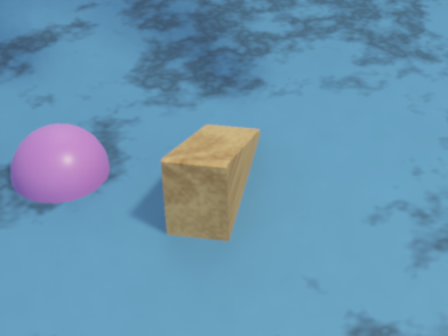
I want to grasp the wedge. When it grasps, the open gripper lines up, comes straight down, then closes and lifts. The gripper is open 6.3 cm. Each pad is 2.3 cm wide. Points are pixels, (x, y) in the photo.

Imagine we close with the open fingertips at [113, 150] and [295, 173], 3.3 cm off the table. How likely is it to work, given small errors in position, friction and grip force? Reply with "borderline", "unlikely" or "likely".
borderline
